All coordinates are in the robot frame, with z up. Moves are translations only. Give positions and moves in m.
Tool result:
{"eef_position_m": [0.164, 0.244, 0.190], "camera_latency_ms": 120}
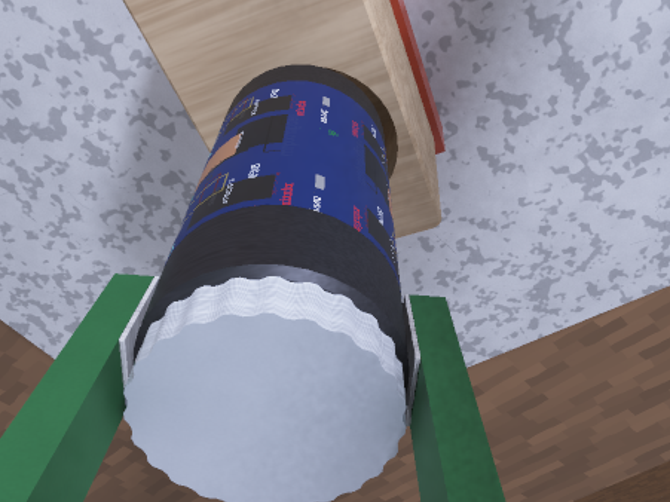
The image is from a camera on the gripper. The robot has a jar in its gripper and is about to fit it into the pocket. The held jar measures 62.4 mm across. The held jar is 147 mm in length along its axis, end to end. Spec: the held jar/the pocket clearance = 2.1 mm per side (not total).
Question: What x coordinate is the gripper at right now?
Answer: 0.164 m
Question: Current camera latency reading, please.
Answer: 120 ms
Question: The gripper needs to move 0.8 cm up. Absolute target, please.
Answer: [0.164, 0.244, 0.198]
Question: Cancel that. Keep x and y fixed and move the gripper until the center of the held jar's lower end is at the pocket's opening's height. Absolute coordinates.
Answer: [0.164, 0.244, 0.183]
